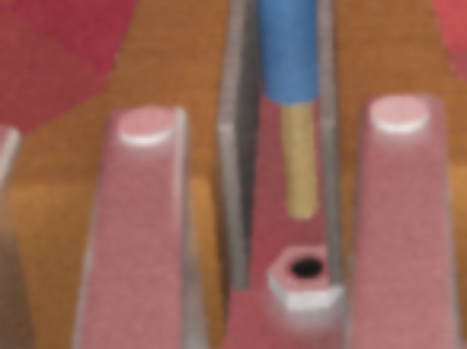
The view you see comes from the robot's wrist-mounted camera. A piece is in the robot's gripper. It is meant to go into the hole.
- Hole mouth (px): (307, 268)
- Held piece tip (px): (302, 212)
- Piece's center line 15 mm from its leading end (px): (295, 109)
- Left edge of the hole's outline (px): (291, 269)
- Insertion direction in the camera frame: [0.05, 0.91, 0.40]
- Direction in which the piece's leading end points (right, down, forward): [0.05, 0.91, 0.40]

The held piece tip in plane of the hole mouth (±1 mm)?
No
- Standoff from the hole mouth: 10.9 mm
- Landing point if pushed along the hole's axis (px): (306, 282)

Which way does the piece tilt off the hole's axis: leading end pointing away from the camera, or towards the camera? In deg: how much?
0.0°

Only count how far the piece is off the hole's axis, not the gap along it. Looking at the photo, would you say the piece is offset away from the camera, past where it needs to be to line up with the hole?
No

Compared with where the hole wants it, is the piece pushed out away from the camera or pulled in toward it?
Pulled in
